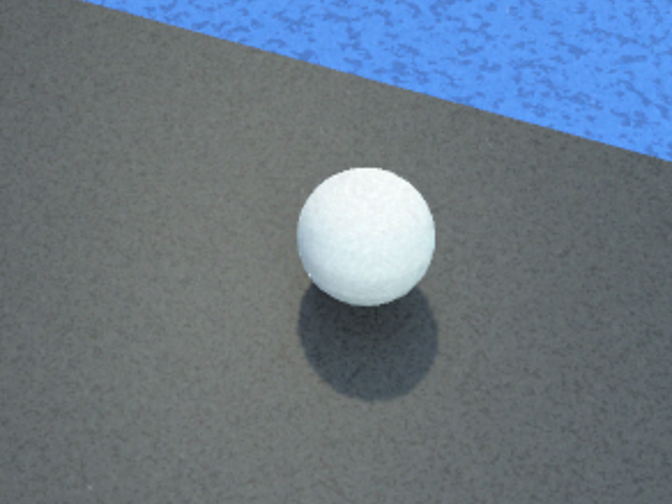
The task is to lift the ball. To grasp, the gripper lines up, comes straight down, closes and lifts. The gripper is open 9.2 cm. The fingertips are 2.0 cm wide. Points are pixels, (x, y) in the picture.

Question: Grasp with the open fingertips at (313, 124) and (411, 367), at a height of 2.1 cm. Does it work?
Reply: Yes.
